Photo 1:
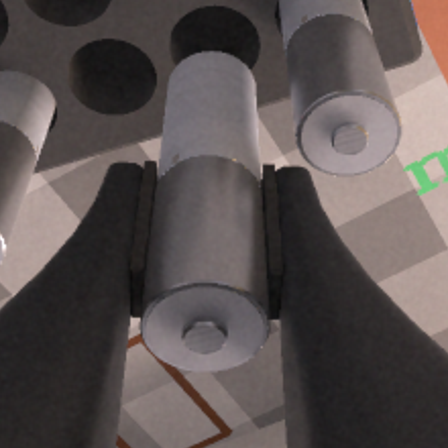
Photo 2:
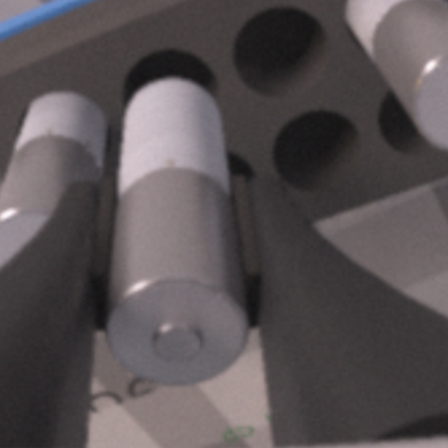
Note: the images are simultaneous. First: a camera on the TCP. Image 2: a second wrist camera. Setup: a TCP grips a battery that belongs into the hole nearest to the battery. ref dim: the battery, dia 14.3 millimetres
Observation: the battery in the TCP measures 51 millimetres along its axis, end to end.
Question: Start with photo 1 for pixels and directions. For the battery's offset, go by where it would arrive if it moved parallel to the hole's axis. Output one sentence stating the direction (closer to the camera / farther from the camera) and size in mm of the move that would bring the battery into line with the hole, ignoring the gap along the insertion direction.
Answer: Move it 0.7 mm closer to the camera.
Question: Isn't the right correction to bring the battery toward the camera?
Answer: Yes
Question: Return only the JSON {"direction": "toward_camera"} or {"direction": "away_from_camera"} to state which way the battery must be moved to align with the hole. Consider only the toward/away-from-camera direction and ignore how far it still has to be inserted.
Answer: {"direction": "toward_camera"}
